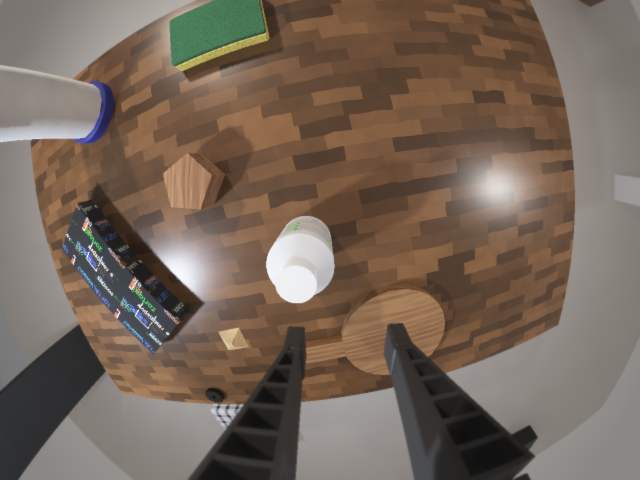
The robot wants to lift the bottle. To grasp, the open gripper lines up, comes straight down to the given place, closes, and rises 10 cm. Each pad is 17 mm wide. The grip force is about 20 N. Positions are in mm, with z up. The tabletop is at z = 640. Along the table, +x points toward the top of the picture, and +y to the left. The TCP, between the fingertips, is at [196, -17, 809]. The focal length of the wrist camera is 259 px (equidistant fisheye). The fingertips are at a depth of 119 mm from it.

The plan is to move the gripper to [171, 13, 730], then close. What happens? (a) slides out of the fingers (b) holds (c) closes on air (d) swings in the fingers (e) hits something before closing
c
